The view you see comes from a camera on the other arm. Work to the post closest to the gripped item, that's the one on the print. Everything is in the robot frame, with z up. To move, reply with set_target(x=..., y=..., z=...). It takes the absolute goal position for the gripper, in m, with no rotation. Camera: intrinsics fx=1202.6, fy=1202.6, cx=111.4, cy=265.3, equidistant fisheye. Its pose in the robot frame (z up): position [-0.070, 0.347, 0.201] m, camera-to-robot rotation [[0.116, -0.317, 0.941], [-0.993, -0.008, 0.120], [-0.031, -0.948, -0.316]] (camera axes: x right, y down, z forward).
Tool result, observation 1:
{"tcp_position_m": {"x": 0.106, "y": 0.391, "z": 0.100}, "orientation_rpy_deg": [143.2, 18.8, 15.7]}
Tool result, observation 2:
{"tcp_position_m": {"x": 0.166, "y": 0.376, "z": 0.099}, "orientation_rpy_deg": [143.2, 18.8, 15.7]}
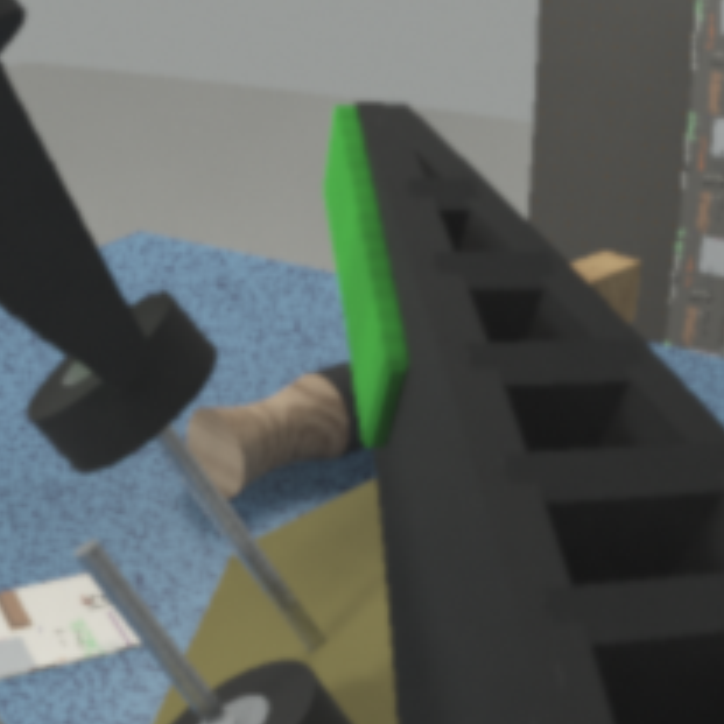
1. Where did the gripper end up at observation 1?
{"x": 0.106, "y": 0.391, "z": 0.100}
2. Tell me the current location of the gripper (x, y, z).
{"x": 0.166, "y": 0.376, "z": 0.099}
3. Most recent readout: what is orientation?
[143.2, 18.8, 15.7]
